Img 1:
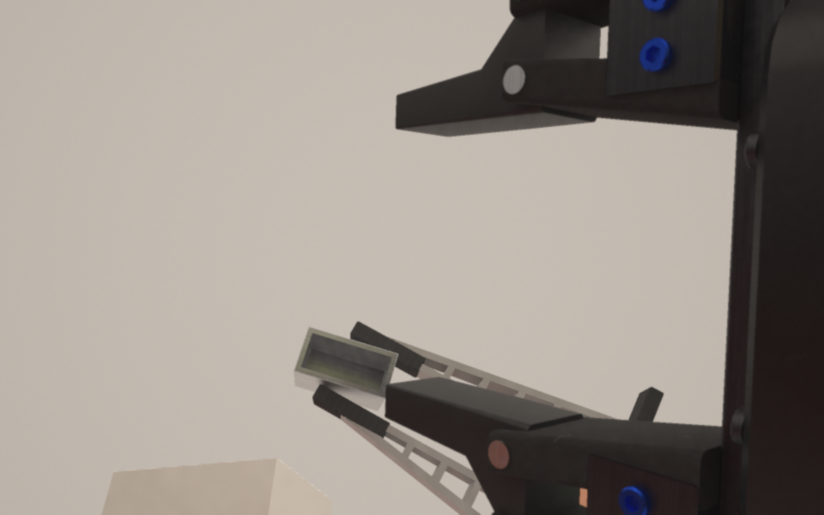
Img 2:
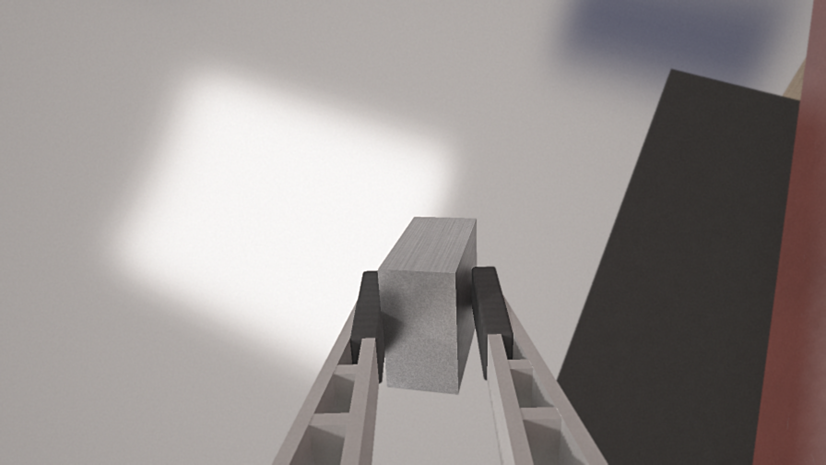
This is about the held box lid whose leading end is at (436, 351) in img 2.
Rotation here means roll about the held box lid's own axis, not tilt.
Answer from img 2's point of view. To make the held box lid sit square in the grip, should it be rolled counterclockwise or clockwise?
counterclockwise
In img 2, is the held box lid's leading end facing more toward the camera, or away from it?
away
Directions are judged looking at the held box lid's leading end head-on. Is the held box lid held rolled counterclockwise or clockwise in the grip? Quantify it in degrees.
counterclockwise, 12.9°
